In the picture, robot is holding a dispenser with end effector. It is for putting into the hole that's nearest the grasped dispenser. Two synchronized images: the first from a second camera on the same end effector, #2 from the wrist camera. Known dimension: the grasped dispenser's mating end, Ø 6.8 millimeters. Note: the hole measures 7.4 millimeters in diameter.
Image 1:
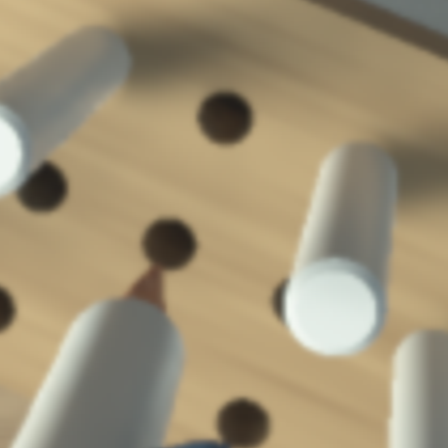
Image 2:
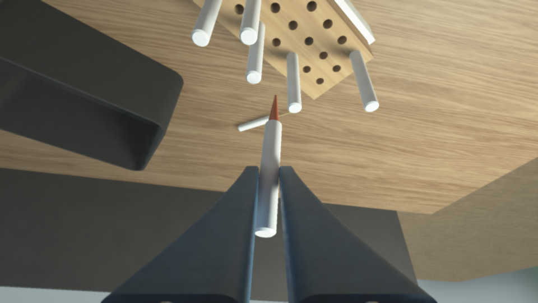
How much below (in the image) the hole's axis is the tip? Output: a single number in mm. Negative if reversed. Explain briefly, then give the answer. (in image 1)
Tip at (156, 270), hole at (225, 118)
Gap along the axis ≈ 67.3 mm
Pushed straight in, it lands at (229, 140)
Its miss has a component of 22.0 px toward the bottom of the picture
Scale that way ≈ 7.62 px/mm
Offset = 22.0 / 7.62 = 2.9 mm
So: +2.9
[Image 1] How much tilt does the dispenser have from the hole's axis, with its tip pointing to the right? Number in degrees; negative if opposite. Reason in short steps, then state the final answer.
Tip at (156, 270)
30 mm back along its center line: (119, 369)
If it were straight, that would be at (102, 366)
The difference has a component of 17.2 px to the right
At about 12.7 px/mm, that's 17.2 / 12.7 = 1.4 mm
Its rear end leans asin(1.4 / 30) = 3° that way, so its tip points to the left
So: -3
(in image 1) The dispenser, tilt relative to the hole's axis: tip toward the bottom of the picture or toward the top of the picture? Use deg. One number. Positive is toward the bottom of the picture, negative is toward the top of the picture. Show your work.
Tip at (156, 270)
30 mm back along its center line: (119, 369)
If it were straight, that would be at (102, 366)
The difference has a component of 2.0 px toward the bottom of the picture
At about 12.24 px/mm, that's 2.0 / 12.24 = 0.2 mm
Its rear end leans asin(0.2 / 30) = 0° that way
So: 0
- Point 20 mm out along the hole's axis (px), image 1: (207, 147)
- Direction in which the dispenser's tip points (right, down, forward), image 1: [0.14, -0.18, 0.97]
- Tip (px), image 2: (275, 95)
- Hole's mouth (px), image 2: (276, 42)
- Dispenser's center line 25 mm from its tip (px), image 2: (273, 124)
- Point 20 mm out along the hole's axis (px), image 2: (275, 56)
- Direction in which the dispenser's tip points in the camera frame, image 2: [0.07, -0.79, 0.61]
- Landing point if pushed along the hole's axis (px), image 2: (276, 38)
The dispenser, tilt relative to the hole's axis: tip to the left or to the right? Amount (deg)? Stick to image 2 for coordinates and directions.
2° right
